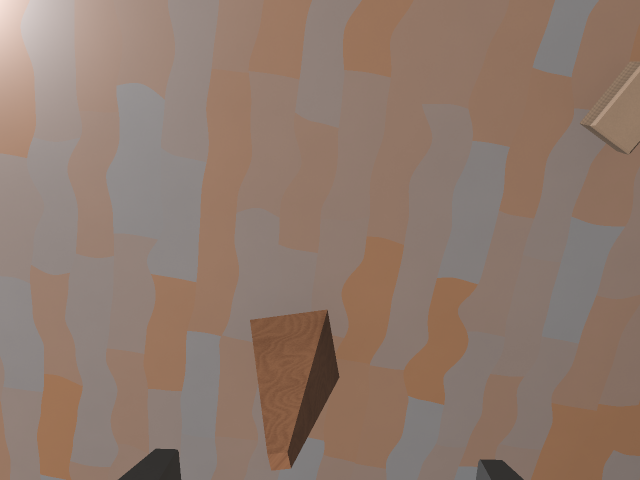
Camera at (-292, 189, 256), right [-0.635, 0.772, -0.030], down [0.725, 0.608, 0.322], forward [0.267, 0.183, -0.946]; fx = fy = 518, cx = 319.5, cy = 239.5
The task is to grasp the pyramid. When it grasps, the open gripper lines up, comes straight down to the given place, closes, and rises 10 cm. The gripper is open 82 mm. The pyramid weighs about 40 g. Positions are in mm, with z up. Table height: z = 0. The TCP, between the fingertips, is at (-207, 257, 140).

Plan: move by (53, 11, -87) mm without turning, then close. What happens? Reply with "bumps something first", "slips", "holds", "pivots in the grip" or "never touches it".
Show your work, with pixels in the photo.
Open fingertips: (188, 414) and (362, 419)
Their height above the table: 53 mm
Way in: clear.
The fingers overlap it by 34 mm from their tips.
Width at the pads: 22 mm
Once gripped, the pads press on it about 15° from head-on.
Weight: about 40 g
Center of mass: (291, 375), 4 mm horizontally from the middle of where it's gripped
The pads can hold that.
Answer: holds

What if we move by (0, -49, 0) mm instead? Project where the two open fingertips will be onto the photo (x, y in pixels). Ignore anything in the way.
(26, 373) and (338, 382)

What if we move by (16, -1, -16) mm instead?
(165, 464) and (424, 472)

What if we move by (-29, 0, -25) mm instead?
(255, 356) and (522, 364)

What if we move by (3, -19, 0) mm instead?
(117, 442) and (416, 451)

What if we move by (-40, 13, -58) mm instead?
(315, 307) and (539, 313)

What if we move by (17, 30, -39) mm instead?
(251, 464) and (474, 471)
